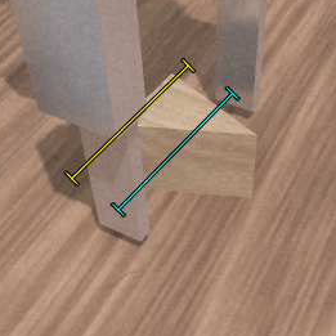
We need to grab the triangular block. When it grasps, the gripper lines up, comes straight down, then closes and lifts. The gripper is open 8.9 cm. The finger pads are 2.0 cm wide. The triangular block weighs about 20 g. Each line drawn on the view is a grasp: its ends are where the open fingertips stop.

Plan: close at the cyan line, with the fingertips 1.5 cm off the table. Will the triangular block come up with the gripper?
Yes
